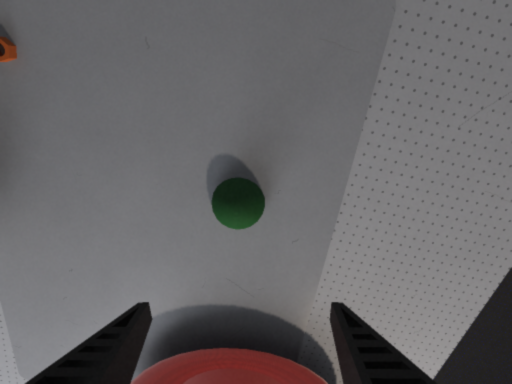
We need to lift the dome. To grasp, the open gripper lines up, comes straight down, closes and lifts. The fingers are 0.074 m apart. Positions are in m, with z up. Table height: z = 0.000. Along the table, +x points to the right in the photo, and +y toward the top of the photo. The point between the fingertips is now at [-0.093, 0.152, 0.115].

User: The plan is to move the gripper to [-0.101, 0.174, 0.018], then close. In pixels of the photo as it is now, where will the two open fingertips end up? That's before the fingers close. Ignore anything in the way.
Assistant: [183, 179] and [291, 178]

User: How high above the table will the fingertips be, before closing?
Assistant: 0.018 m

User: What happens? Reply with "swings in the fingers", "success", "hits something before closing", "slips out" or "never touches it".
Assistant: never touches it

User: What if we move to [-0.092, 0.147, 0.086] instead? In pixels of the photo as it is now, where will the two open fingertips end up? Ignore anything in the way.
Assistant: [174, 275] and [320, 275]

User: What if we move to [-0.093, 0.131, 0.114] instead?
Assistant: [158, 346] and [325, 347]
